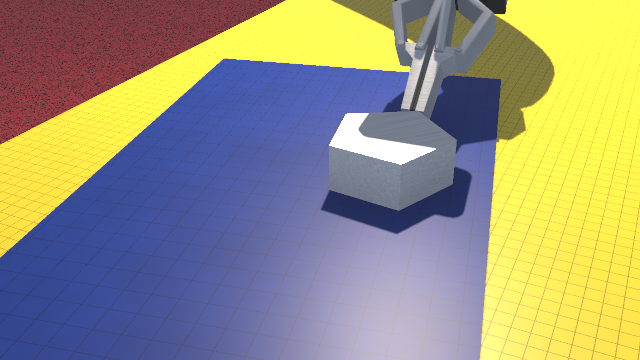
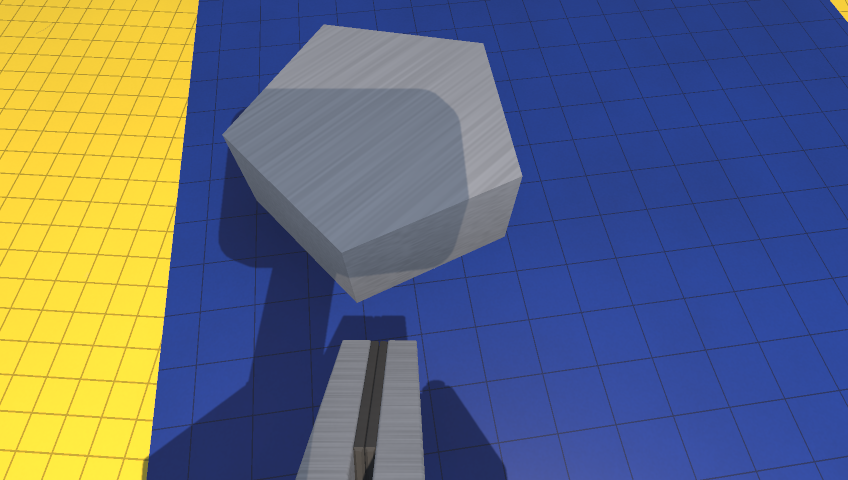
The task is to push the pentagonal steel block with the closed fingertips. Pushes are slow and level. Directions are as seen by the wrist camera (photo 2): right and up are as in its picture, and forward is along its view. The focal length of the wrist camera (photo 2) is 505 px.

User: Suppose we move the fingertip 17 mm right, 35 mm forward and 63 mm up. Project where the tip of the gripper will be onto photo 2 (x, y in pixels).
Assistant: (444, 144)

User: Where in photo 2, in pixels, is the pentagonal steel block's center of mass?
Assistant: (383, 154)

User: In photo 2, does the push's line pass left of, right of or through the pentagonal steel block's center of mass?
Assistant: Right of it

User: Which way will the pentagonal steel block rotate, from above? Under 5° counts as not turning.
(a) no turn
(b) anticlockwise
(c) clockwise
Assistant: b

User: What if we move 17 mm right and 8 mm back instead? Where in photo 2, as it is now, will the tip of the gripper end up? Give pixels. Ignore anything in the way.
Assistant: (452, 390)

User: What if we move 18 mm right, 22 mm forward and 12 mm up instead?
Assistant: (451, 314)

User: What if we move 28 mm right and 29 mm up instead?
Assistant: (497, 260)

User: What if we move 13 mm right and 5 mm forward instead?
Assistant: (433, 374)

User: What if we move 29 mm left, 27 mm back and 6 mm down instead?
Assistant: (212, 451)
